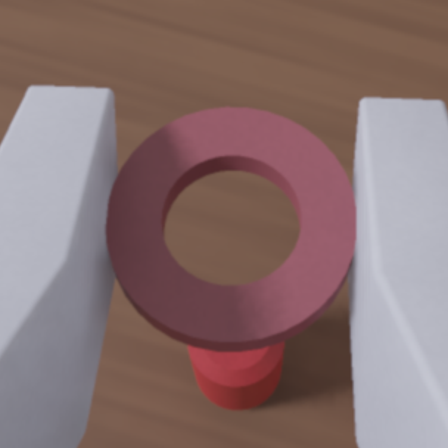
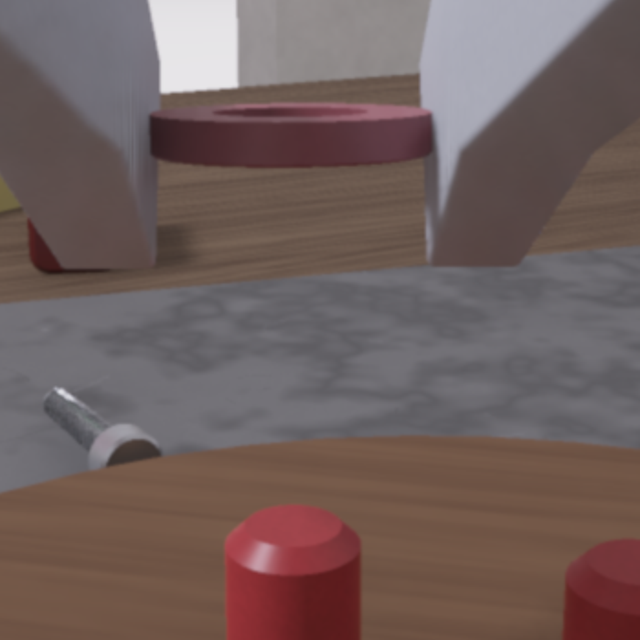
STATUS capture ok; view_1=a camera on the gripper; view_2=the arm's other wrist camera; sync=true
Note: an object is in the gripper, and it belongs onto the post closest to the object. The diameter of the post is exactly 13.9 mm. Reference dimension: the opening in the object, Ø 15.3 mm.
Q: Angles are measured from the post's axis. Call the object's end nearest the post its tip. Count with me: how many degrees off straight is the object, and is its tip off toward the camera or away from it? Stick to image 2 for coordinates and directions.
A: 5 degrees, toward the camera.

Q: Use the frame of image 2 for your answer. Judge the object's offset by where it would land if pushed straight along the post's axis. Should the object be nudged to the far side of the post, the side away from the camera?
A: No
